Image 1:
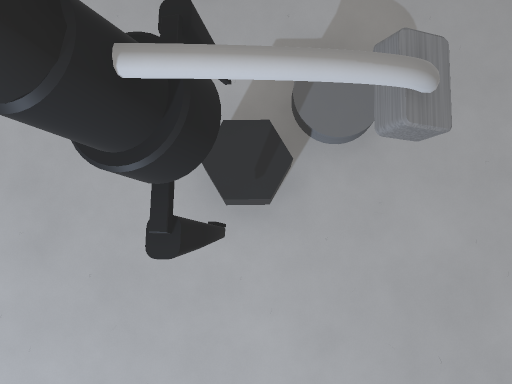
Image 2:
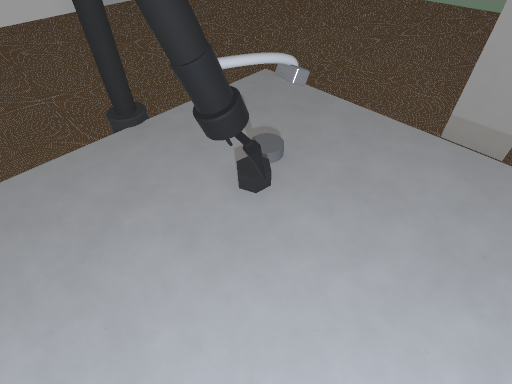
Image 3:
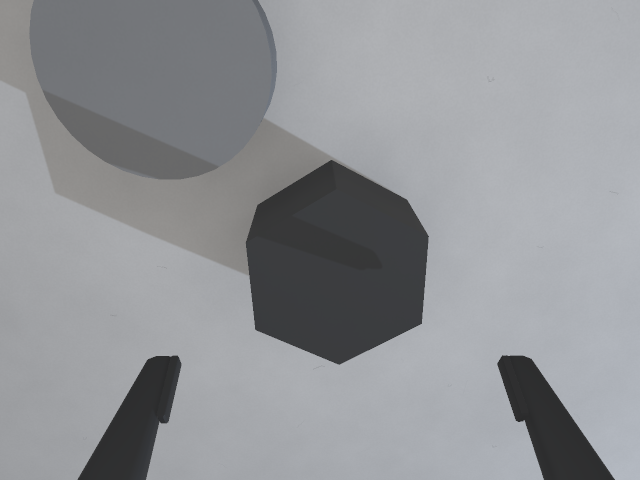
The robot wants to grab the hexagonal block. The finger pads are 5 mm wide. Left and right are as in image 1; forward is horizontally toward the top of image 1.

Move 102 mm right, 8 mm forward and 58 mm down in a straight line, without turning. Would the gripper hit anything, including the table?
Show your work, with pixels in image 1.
Path of the gripper's tip: (225, 153) to (360, 157)
Height above the table: 54 mm to -4 mm
After 60 mm, a finger hits the cylinder at (297, 91).
Answer: Yes
